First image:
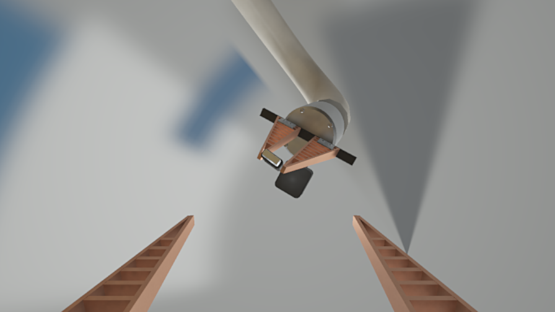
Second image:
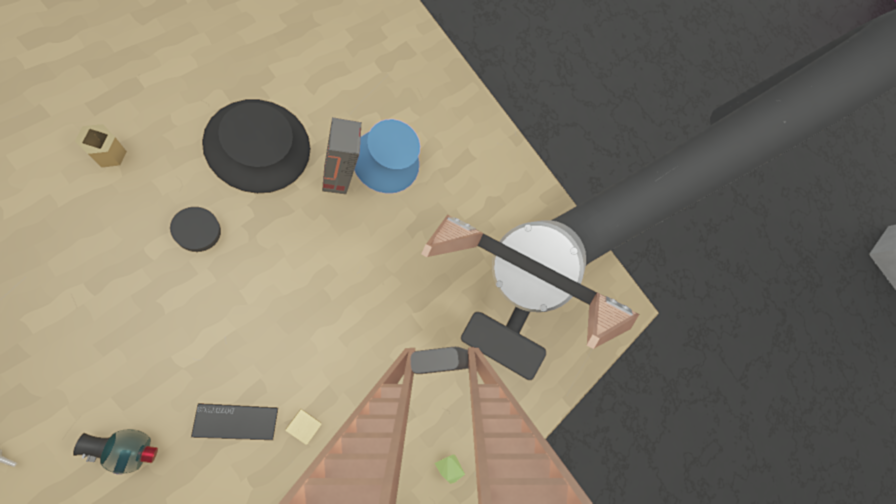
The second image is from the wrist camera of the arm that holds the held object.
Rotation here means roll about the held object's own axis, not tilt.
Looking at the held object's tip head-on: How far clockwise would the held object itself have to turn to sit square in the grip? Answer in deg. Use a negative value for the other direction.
-6
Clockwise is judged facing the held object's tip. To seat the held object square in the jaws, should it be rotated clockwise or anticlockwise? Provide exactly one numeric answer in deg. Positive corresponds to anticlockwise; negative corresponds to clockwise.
6
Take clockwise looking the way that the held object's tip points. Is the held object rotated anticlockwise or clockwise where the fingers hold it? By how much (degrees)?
6° anticlockwise
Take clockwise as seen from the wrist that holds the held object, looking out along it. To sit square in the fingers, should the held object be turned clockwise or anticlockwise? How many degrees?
6° clockwise
